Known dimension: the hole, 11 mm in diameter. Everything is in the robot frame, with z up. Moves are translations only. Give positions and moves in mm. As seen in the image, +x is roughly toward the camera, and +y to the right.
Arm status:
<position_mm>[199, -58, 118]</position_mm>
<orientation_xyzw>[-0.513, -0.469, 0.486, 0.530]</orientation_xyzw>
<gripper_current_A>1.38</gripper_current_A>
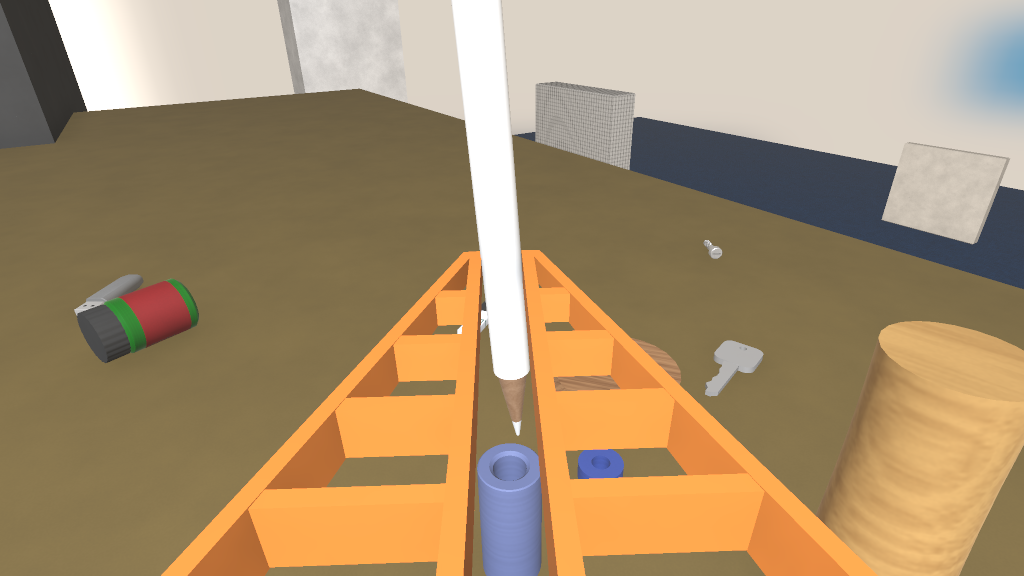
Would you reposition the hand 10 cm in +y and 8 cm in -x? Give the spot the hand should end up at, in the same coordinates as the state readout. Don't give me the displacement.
[119, 42, 118]
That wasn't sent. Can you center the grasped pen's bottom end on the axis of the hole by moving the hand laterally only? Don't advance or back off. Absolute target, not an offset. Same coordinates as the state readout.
[197, -61, 118]
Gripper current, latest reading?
1.38 A
